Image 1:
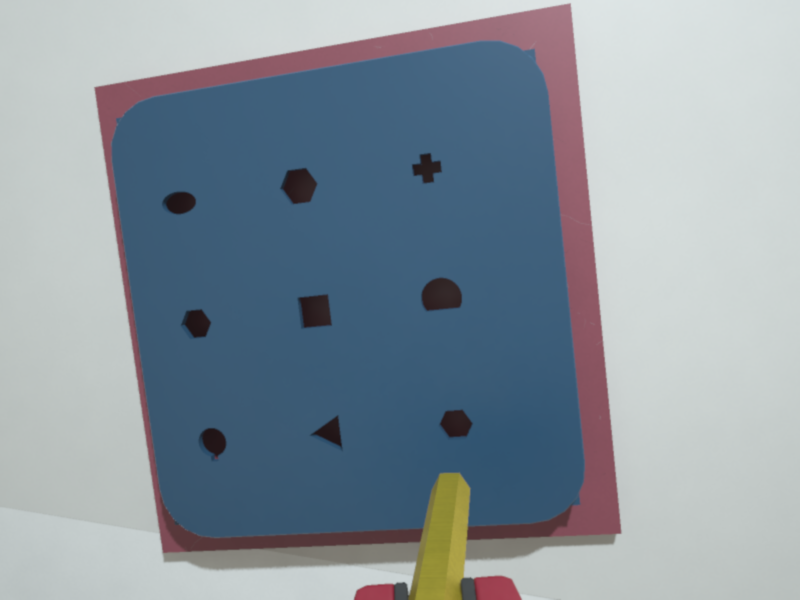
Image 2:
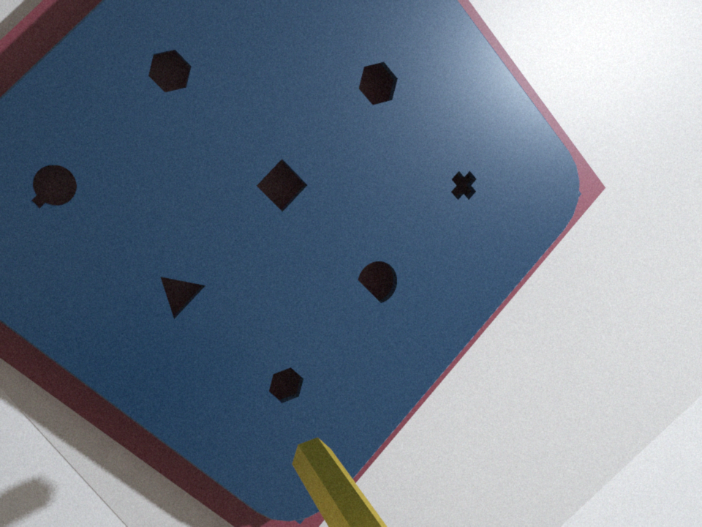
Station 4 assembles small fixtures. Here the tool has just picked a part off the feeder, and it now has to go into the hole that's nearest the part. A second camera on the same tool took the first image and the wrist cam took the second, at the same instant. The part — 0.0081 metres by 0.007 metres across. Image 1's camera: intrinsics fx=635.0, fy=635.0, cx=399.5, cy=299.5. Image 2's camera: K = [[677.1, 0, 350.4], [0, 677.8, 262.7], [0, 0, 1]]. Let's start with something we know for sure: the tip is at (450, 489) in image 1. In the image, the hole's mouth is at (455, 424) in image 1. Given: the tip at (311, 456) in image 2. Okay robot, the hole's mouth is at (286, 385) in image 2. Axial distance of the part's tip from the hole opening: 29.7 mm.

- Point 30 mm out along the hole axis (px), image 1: (445, 464)
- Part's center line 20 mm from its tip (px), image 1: (444, 535)
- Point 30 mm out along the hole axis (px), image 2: (329, 434)
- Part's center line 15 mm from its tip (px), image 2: (337, 495)
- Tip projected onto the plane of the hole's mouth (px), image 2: (272, 404)
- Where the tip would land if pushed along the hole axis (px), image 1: (459, 445)

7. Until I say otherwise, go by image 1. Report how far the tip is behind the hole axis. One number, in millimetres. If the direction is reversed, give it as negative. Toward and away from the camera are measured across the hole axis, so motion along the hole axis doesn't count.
5.0

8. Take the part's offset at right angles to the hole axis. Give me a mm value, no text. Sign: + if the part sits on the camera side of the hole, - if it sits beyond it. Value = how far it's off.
-5.0

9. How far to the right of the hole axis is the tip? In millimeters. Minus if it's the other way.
2.2

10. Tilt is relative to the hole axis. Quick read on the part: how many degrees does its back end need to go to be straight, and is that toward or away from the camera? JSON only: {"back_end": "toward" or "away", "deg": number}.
{"back_end": "toward", "deg": 2}
